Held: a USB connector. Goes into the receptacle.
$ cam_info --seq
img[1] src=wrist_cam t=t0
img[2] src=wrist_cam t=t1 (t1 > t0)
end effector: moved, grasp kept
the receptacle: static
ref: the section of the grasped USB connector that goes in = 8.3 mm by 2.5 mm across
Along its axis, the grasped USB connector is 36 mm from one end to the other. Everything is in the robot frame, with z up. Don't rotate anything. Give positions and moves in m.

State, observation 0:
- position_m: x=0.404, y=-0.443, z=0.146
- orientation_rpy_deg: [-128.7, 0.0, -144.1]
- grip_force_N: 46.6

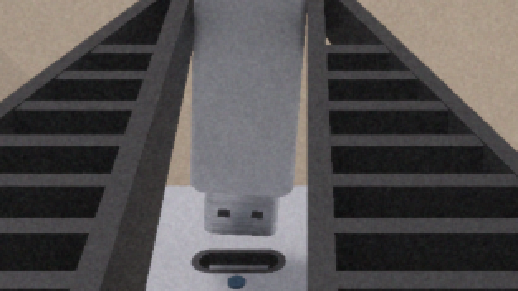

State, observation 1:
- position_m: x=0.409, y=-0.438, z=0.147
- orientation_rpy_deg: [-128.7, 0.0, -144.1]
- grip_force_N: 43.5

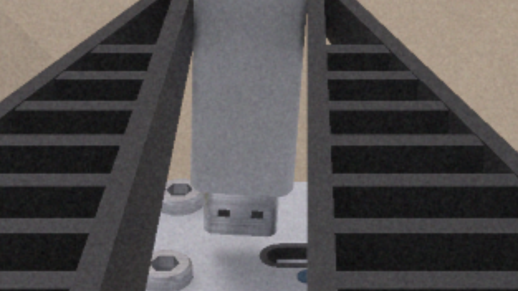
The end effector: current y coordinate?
-0.438
